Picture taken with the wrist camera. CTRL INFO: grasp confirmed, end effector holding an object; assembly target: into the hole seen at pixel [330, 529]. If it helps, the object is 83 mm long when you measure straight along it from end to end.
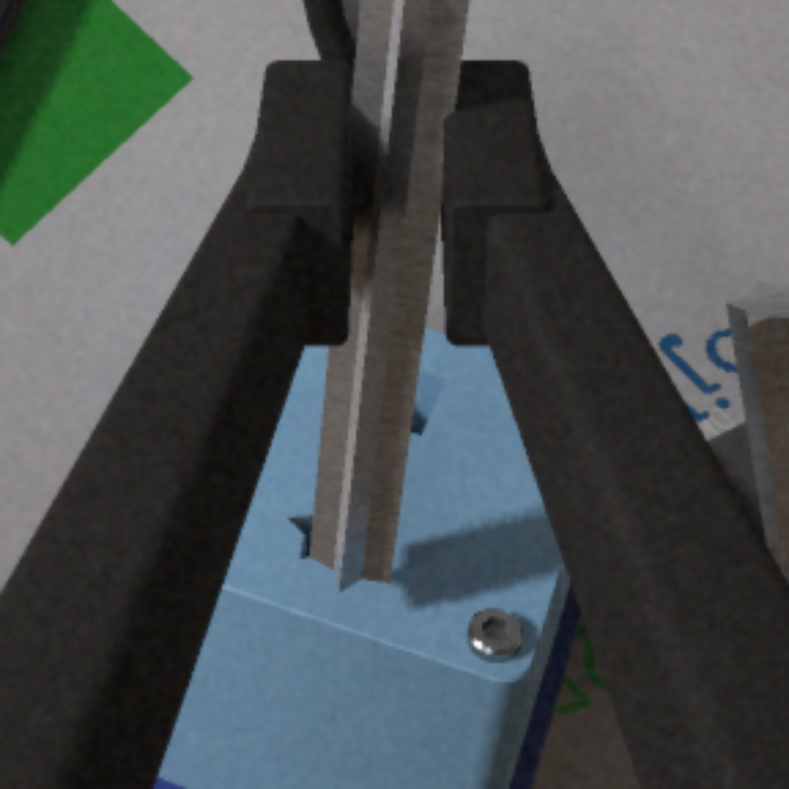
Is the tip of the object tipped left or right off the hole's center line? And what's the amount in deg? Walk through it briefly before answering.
Tip at (354, 560)
50 mm back along its center line: (391, 239)
If it were straight, that would be at (390, 253)
The difference has a component of 0.4 px left
At about 9.49 px/mm, that's 0.4 / 9.49 = 0.0 mm
Its back end leans asin(0.0 / 50) = 0° that way
Final answer: 0°
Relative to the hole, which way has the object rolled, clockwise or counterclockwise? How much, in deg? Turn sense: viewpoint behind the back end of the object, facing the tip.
18° counterclockwise
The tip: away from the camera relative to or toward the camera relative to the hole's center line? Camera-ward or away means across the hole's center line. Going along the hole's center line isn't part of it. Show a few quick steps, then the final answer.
Tip at (354, 560), hole at (330, 529)
Gap along the axis ≈ 6.9 mm
Pushed straight in, it lands at (349, 595)
Its miss has a component of 63.1 px toward the camera
Scale that way ≈ 6.27 px/mm
Offset = 63.1 / 6.27 = 10.1 mm
Final answer: toward
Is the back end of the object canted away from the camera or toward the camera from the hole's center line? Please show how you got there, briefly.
Tip at (354, 560)
50 mm back along its center line: (391, 239)
If it were straight, that would be at (390, 253)
The difference has a component of 14.3 px away from the camera
At about 6.12 px/mm, that's 14.3 / 6.12 = 2.3 mm
Its back end leans asin(2.3 / 50) = 3° that way, so its tip points toward the camera
Final answer: away
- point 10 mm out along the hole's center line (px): (335, 478)
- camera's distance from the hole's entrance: 21.2 cm
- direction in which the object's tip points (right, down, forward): [-0.09, 0.83, 0.56]
